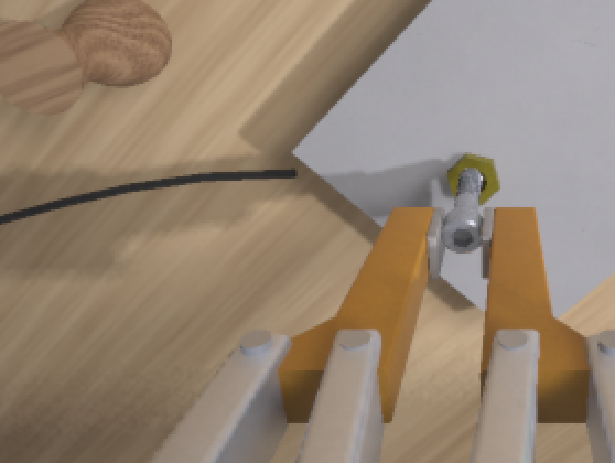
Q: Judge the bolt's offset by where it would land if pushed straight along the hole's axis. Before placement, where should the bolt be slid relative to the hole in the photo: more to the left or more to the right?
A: It should be slid more to the right.

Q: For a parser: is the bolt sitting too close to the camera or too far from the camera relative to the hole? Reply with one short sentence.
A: It is too close to the camera.

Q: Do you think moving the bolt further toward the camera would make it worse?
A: Yes

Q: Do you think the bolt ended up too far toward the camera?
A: Yes

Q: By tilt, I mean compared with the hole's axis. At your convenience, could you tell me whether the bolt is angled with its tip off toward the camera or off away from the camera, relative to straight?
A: Toward
